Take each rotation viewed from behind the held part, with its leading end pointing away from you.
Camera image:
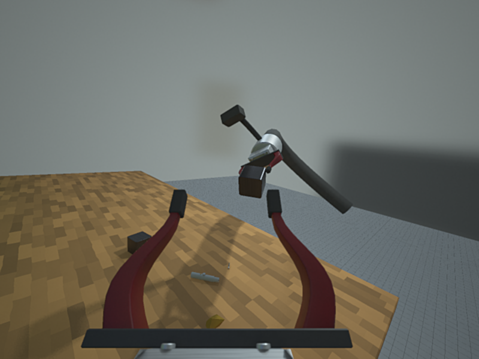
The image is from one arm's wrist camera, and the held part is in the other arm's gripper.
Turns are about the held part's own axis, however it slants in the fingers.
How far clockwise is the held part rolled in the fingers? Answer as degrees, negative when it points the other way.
-31.3
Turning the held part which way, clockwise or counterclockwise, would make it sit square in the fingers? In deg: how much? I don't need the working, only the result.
clockwise, 31.3°
